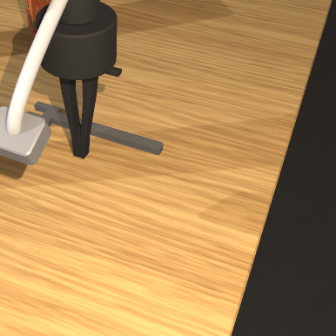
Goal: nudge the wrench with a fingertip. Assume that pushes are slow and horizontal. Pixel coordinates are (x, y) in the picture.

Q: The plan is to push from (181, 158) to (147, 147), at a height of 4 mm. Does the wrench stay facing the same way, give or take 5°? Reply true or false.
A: true
